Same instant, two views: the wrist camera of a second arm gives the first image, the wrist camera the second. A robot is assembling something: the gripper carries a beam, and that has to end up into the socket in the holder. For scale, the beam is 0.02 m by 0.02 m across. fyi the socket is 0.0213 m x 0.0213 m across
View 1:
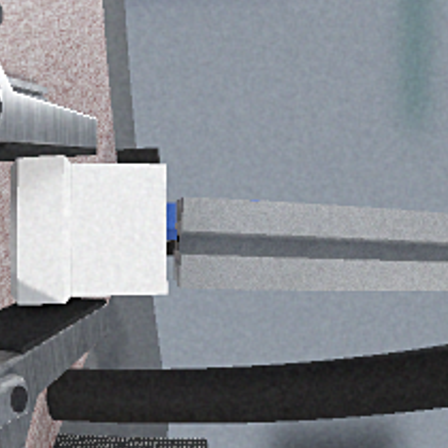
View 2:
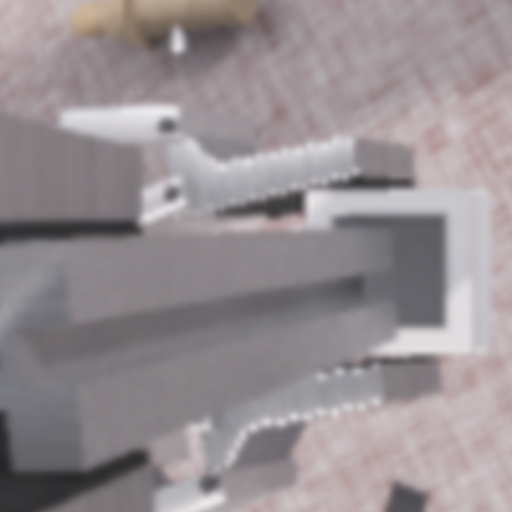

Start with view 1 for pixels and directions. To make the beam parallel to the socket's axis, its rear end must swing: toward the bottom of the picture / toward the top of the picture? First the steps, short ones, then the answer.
Tip at (177, 240)
50 mm back along its center line: (372, 248)
If it were straight, that would be at (365, 240)
The difference has a component of 8.0 px toward the bottom of the picture
At about 3.79 px/mm, that's 8.0 / 3.79 = 2.1 mm
Its rear end leans asin(2.1 / 50) = 2° that way, so its tip points toward the top of the picture
Final answer: Up
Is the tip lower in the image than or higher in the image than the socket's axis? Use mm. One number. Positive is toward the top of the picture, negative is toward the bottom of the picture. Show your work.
Tip at (177, 240), socket at (158, 231)
Gap along the axis ≈ 3.7 mm
Pushed straight in, it lands at (162, 241)
Its miss has a component of 9.8 px toward the bottom of the picture
Scale that way ≈ 4.11 px/mm
Offset = 9.8 / 4.11 = 2.4 mm
Final answer: -2.4
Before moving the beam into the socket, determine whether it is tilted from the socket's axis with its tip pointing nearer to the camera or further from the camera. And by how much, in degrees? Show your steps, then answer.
Tip at (177, 240)
50 mm back along its center line: (372, 248)
If it were straight, that would be at (365, 240)
The difference has a component of 7.8 px nearer to the camera
At about 1.89 px/mm, that's 7.8 / 1.89 = 4.1 mm
Its rear end leans asin(4.1 / 50) = 5° that way, so its tip points further from the camera
Final answer: 5 degrees further
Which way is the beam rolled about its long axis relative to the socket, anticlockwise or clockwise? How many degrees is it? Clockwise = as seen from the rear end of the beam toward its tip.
3 degrees anticlockwise
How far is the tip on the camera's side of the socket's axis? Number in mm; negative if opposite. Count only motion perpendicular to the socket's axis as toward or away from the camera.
8.2
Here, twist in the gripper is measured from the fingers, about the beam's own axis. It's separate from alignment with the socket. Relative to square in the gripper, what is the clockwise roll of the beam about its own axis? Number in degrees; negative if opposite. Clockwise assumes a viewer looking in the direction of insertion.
-3
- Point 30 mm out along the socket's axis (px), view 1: (271, 231)
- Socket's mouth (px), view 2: (388, 272)
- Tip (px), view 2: (340, 287)
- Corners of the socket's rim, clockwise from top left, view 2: (329, 214), (447, 212), (447, 331), (330, 331)
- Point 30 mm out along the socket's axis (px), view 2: (358, 271)
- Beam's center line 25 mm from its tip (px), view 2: (297, 295)
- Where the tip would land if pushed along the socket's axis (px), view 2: (343, 287)
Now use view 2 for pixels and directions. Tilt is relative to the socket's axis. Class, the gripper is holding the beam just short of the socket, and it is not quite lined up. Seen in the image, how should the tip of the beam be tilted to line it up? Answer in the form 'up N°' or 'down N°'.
down 3°
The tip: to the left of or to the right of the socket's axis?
Left
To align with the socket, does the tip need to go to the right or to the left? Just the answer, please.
Right
